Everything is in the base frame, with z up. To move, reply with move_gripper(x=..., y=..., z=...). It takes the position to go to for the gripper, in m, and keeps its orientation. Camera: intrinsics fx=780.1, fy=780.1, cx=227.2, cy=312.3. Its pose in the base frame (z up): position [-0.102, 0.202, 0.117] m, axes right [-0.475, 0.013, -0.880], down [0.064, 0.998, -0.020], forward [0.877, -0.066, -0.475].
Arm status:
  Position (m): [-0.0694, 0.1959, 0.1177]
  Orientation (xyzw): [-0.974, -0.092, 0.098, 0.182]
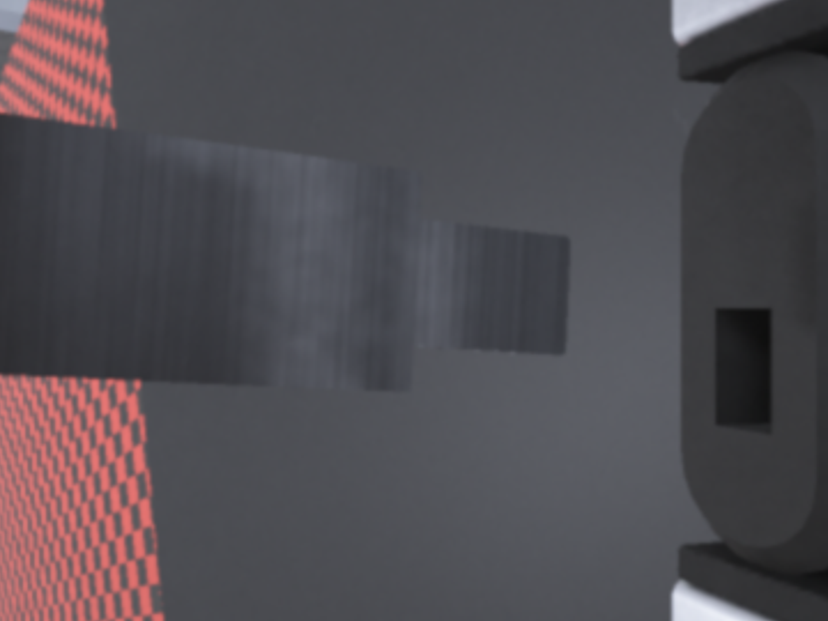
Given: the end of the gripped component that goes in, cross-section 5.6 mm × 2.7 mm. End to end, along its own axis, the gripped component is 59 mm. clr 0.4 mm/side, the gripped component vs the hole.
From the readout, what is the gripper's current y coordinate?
0.1959
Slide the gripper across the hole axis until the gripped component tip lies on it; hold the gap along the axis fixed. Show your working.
Now at [-0.0694, 0.1959, 0.1177]
Move by [0.0008, 0.0037, -0.0003]
x: -0.0694 + 0.0008 = -0.0686
y: 0.1959 + 0.0037 = 0.1996
z: 0.1177 - 0.0003 = 0.1174
Final answer: move_gripper(x=-0.0686, y=0.1996, z=0.1174)
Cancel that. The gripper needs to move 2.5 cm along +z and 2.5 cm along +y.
move_gripper(x=-0.0694, y=0.2209, z=0.1427)
